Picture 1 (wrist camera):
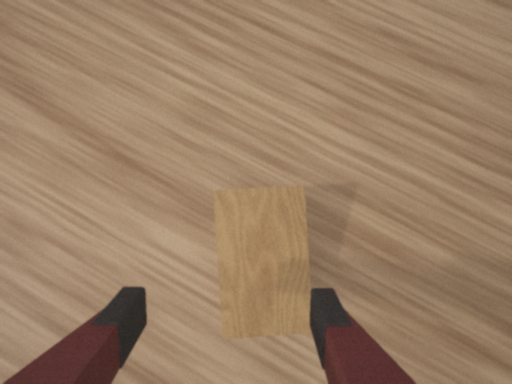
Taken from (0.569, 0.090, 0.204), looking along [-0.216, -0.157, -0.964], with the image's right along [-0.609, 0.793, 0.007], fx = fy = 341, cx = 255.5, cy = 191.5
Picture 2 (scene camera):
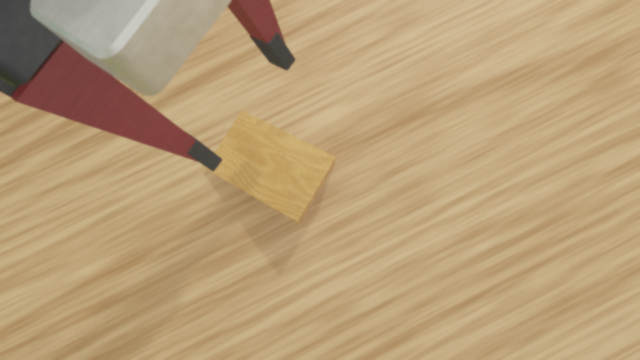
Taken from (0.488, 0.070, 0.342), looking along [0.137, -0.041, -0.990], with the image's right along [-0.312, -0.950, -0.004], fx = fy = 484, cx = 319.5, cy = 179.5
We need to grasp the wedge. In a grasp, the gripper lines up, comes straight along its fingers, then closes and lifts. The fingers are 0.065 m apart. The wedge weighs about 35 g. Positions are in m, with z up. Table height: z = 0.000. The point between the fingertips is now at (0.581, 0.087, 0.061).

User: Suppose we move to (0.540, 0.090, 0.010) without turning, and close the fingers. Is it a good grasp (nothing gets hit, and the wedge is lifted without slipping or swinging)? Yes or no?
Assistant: No

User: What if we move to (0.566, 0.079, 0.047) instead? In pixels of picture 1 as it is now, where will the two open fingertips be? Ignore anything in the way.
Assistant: (165, 265) and (310, 266)

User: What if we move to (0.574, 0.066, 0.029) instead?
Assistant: (143, 263) and (273, 264)

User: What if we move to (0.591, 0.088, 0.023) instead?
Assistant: (157, 318) and (288, 319)

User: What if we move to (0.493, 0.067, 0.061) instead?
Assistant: (244, 119) and (384, 120)
